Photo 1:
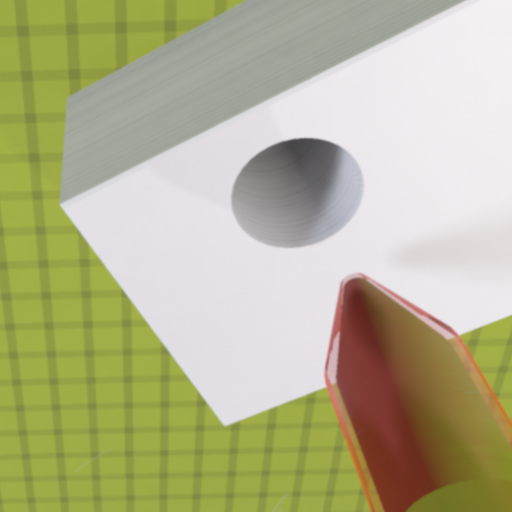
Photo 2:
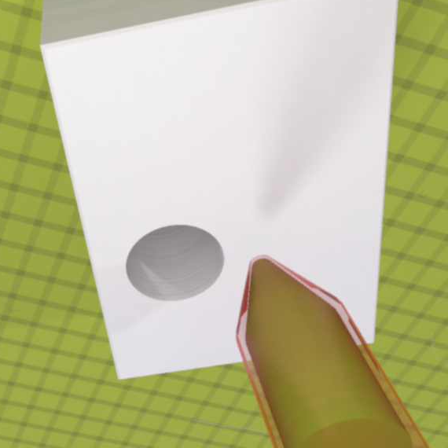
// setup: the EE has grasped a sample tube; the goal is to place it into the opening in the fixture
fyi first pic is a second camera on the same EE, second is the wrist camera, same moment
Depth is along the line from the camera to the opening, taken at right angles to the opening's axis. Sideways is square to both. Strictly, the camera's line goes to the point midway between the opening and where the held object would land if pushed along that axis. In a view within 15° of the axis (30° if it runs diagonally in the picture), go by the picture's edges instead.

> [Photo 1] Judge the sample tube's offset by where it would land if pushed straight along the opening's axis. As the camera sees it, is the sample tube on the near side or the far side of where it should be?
the far side
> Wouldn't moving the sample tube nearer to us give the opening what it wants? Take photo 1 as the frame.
Yes
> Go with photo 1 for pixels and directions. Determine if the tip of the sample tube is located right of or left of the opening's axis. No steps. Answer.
right
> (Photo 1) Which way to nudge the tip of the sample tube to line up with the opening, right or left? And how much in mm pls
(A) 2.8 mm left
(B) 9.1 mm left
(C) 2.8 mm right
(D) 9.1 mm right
A
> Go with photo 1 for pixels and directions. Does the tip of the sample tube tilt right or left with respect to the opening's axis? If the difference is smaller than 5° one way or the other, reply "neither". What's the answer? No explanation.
neither
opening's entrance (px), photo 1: (297, 195)
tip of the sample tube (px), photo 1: (355, 284)
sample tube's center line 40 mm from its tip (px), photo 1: (441, 466)
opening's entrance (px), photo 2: (174, 264)
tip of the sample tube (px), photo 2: (260, 264)
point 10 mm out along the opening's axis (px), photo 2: (182, 291)
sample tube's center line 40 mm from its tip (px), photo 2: (329, 409)
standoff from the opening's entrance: 6.8 mm
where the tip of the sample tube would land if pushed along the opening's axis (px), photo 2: (252, 246)
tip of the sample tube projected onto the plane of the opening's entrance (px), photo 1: (344, 262)
